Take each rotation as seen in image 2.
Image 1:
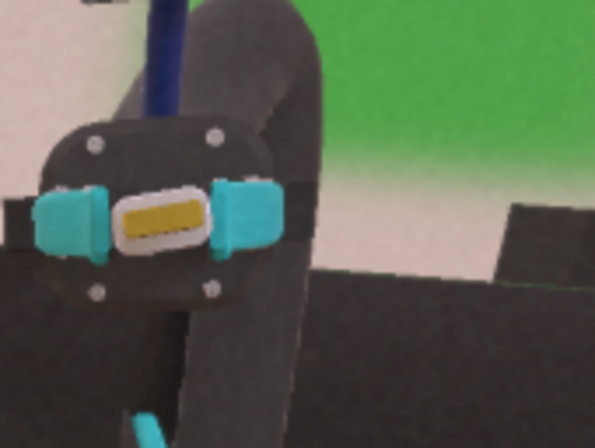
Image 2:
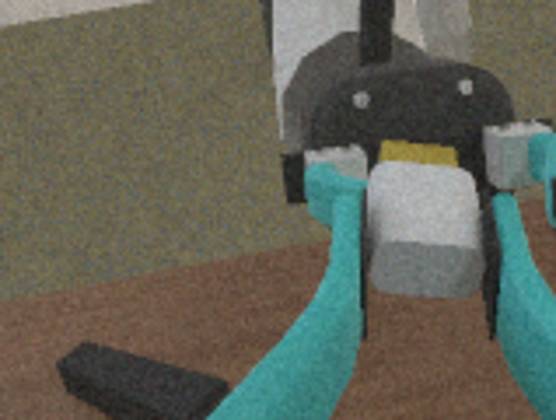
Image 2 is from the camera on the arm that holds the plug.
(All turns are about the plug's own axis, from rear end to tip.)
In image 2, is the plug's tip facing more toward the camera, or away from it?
Away
